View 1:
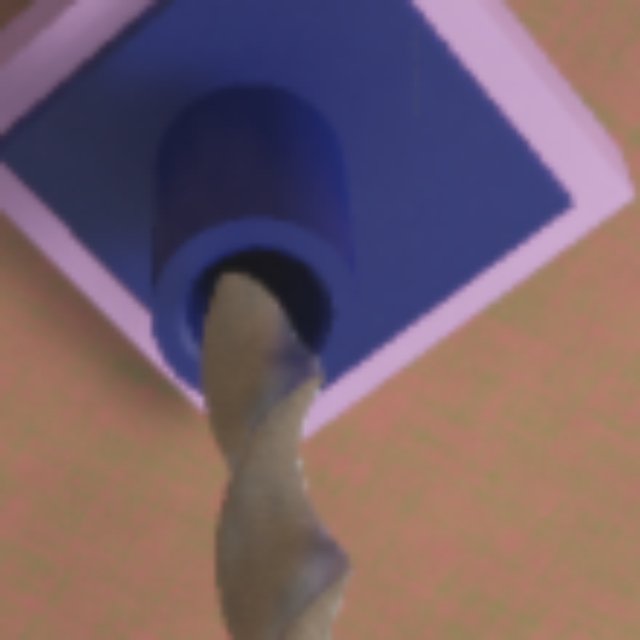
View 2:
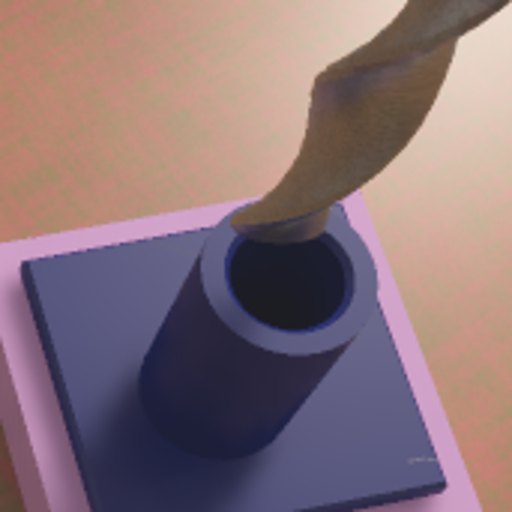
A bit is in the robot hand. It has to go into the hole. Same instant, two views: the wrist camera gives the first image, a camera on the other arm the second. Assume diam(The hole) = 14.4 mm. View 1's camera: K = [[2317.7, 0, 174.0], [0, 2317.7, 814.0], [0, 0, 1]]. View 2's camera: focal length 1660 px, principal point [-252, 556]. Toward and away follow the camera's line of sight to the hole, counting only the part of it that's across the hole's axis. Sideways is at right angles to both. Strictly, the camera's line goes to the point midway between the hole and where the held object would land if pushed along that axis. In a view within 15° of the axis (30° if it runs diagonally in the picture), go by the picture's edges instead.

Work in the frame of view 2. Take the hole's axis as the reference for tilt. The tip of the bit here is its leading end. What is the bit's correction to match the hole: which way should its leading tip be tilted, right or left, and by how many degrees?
Right, 3 degrees

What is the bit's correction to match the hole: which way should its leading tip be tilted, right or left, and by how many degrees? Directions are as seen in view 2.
Right, 3 degrees

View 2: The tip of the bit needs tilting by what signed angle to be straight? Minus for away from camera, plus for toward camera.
-3°

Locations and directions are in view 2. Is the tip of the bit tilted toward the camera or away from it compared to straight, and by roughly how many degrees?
Toward the camera, 3°
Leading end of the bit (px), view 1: [256, 318]
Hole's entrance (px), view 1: [255, 316]
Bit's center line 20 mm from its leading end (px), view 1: [268, 435]
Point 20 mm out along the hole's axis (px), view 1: [259, 416]
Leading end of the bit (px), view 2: [278, 223]
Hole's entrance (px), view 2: [289, 274]
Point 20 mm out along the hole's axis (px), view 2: [346, 186]
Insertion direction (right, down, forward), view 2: [-0.01, 0.33, 0.94]
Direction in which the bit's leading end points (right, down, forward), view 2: [-0.09, 0.33, 0.94]
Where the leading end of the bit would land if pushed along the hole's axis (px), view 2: [256, 260]
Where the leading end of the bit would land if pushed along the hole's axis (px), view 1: [254, 277]

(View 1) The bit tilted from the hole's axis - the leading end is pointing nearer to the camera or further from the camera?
Nearer
